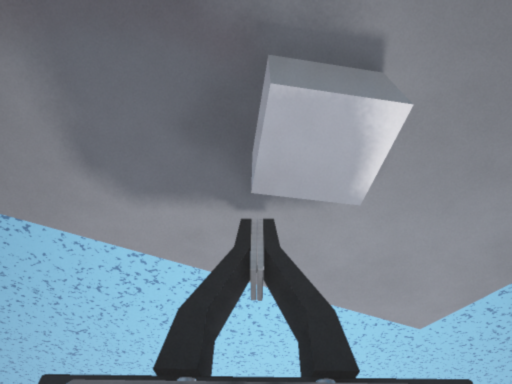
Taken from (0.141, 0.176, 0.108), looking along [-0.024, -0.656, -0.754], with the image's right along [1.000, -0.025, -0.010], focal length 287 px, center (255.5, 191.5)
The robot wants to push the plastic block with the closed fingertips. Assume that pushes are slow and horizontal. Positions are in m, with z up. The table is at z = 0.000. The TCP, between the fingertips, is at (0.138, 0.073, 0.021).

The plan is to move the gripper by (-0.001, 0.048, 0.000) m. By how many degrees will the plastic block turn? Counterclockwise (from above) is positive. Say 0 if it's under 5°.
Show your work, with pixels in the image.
The push goes from (257, 235) to (252, 148).
In the image, it goes mostly up.
The center of mass is at (316, 133). Projected to the push's height, it's at (319, 144).
The push's line passes left of the center of mass.
Pushing up, left of the center of mass, turns it clockwise.
Answer: -42

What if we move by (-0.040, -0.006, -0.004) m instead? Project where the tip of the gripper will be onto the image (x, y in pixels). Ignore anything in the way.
(176, 237)
